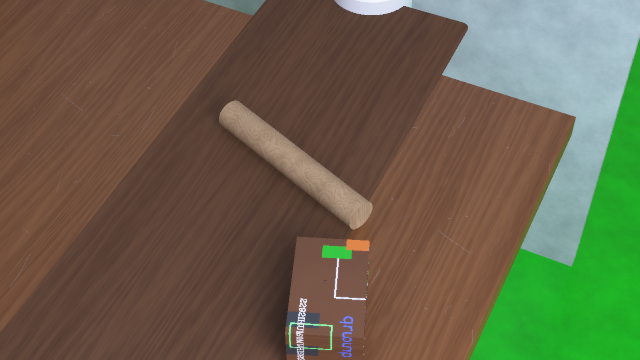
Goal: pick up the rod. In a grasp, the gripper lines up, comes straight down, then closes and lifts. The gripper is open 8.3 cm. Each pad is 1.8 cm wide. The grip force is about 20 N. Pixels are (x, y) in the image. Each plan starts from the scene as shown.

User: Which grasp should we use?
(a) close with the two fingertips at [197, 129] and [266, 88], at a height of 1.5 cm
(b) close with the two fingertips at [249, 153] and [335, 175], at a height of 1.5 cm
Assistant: (a)

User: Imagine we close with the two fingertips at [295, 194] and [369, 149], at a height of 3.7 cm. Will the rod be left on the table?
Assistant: Yes.

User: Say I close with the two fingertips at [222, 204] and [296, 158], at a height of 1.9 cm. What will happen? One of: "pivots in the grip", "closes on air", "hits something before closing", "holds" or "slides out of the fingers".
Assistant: hits something before closing

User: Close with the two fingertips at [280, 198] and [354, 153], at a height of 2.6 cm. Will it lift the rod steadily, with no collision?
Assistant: No.

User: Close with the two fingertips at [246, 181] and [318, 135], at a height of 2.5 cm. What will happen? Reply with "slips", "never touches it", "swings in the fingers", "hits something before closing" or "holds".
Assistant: slips
